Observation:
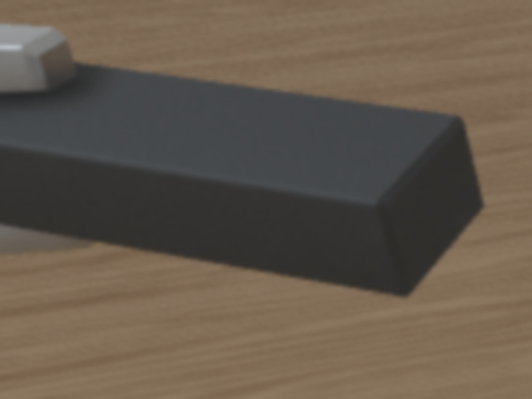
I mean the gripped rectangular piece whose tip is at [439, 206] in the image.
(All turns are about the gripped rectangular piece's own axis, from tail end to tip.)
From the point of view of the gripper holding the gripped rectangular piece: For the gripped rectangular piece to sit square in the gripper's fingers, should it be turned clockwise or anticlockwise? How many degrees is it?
11° anticlockwise
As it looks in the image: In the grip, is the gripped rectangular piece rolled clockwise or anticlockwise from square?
anticlockwise
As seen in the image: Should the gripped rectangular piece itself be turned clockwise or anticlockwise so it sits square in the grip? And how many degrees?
11° clockwise
